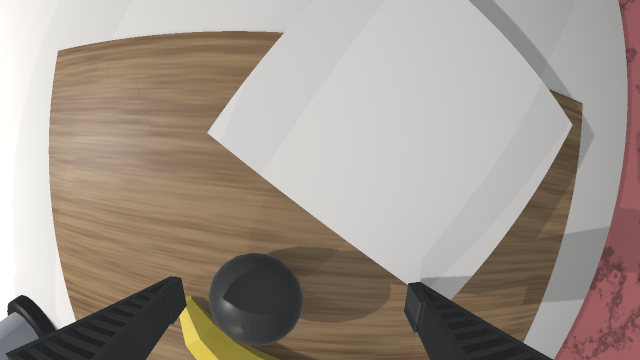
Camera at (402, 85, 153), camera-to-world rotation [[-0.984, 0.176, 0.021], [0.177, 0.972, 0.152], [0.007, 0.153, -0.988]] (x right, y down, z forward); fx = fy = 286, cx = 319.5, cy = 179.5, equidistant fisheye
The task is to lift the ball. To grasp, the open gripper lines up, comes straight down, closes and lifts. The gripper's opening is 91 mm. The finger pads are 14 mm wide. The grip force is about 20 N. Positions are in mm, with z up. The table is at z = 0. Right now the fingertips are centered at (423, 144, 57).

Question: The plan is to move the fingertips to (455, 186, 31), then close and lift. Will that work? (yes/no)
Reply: no

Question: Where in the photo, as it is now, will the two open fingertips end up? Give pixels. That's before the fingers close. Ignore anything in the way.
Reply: (181, 333) and (338, 345)

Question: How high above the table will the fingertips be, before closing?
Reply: 31 mm

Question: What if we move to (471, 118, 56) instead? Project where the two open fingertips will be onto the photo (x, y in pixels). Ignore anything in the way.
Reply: (89, 241) and (274, 259)

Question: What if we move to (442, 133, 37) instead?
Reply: (161, 253) and (351, 261)

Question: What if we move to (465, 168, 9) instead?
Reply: (171, 290) and (315, 301)
